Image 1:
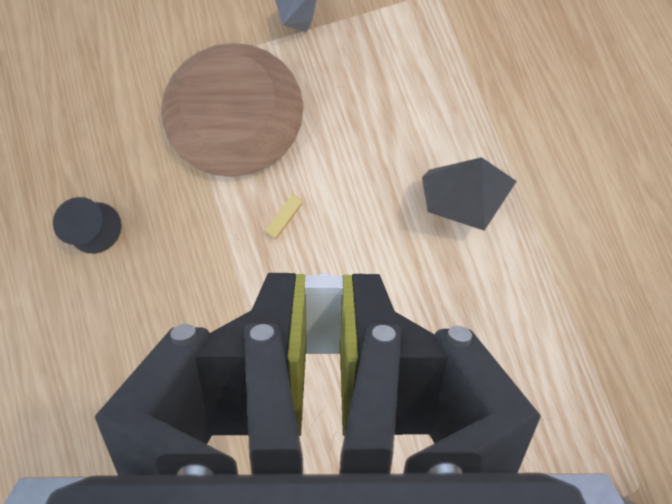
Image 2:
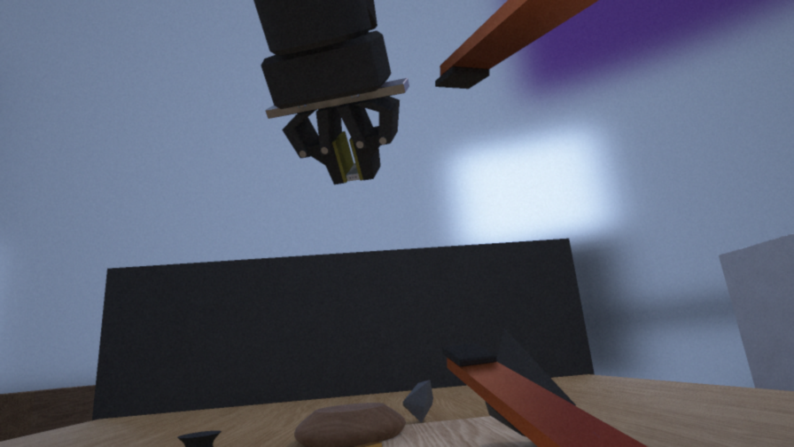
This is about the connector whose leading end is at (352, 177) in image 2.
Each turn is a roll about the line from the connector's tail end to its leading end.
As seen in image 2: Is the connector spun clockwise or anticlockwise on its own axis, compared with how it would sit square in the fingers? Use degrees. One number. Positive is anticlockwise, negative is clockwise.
0.0
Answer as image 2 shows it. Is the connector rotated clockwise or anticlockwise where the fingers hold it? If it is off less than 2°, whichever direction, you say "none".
none
